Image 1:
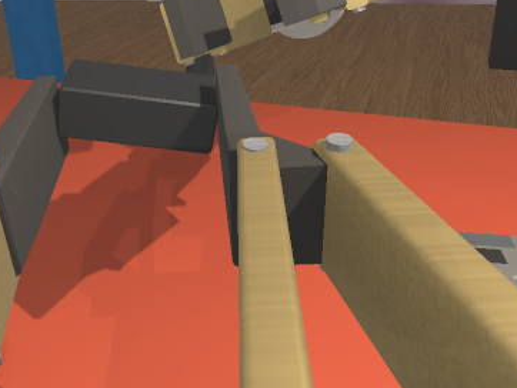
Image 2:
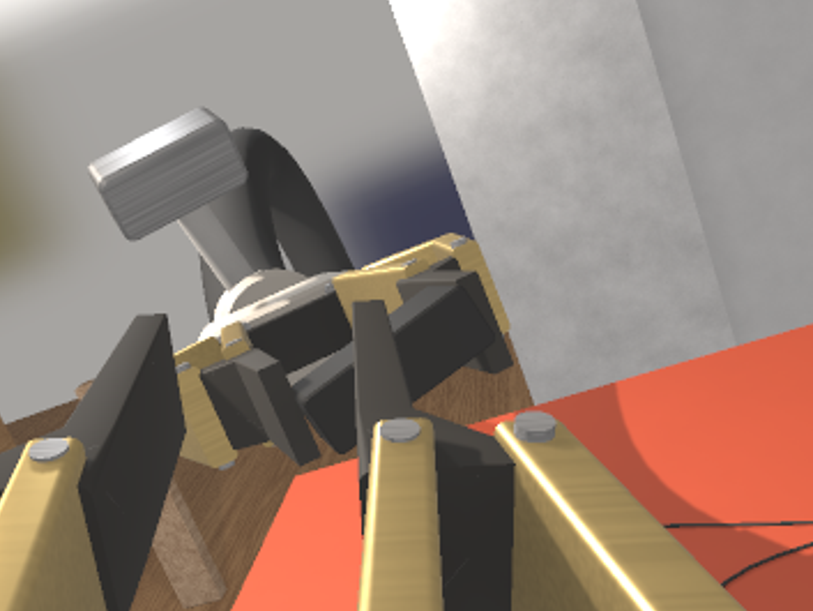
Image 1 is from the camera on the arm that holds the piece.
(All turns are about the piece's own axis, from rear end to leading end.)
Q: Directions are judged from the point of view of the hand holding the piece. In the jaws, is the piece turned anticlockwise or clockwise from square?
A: Clockwise
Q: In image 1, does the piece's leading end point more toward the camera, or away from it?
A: Away
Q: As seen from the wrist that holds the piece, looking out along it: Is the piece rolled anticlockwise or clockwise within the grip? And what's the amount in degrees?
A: Clockwise, 11.6°
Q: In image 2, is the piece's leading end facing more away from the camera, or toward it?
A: Toward
